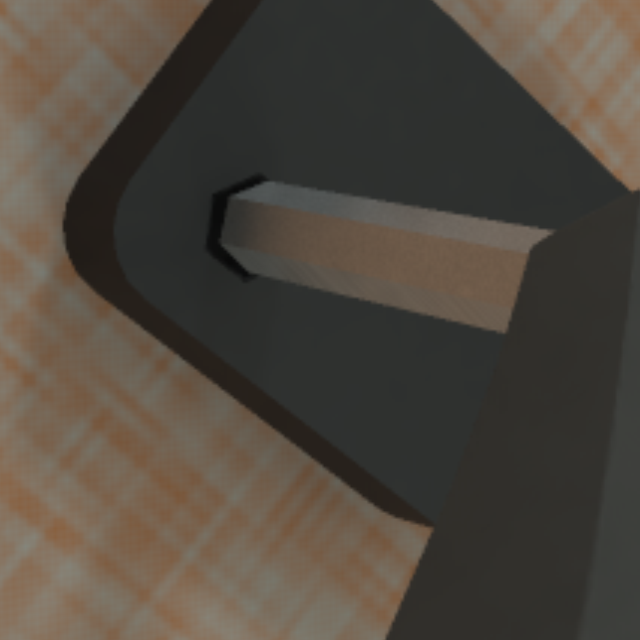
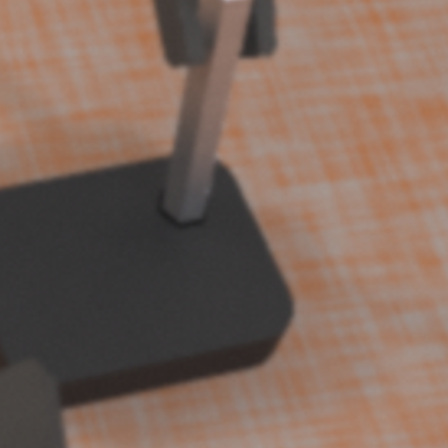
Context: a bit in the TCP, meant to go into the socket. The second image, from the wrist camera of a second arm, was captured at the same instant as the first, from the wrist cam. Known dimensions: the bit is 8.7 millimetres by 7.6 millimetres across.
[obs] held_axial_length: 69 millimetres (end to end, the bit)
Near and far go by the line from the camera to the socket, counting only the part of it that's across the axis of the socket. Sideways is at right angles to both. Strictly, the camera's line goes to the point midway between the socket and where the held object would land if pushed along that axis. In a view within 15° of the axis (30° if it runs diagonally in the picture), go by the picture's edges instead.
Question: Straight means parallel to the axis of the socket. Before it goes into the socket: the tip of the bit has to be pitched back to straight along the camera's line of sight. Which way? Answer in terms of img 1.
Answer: Away from the lens

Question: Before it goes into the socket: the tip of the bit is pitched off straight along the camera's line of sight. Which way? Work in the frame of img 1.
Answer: Toward the lens

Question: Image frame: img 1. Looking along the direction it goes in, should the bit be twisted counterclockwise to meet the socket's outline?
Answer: Yes.

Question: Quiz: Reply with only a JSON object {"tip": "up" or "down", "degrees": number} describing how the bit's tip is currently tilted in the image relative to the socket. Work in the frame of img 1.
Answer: {"tip": "up", "degrees": 4}

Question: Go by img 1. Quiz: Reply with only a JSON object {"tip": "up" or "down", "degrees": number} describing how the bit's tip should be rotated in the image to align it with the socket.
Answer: {"tip": "down", "degrees": 4}
